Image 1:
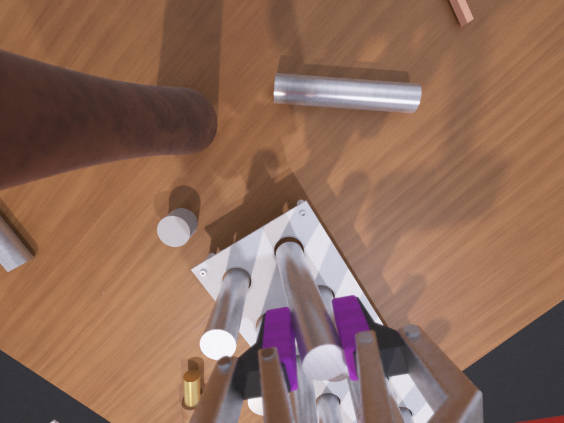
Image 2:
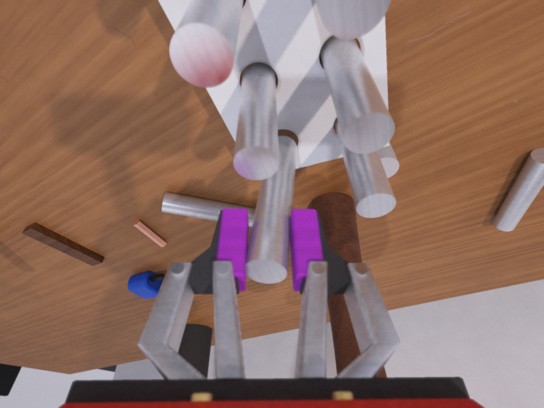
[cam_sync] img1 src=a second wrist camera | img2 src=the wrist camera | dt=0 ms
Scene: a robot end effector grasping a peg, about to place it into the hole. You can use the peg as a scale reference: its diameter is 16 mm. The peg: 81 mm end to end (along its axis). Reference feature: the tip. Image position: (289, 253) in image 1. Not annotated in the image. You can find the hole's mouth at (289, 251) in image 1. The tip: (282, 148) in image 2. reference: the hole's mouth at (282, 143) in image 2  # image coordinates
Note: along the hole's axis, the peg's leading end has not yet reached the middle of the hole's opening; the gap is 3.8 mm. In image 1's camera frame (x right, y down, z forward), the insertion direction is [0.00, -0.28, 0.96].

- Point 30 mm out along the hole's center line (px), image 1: (290, 275)
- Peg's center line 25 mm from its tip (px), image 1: (296, 276)
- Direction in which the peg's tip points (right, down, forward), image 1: [-0.13, -0.34, 0.93]
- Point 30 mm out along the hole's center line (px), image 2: (284, 181)
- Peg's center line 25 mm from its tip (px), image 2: (278, 176)
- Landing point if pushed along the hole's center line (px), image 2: (282, 143)
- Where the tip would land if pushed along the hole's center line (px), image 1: (289, 251)
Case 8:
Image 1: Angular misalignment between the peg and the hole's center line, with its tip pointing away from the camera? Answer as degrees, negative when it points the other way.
-4
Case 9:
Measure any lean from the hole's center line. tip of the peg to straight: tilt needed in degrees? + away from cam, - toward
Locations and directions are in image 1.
+4°
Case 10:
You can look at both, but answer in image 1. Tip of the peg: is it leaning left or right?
Left.
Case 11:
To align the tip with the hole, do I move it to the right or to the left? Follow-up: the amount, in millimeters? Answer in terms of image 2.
0.1 mm right
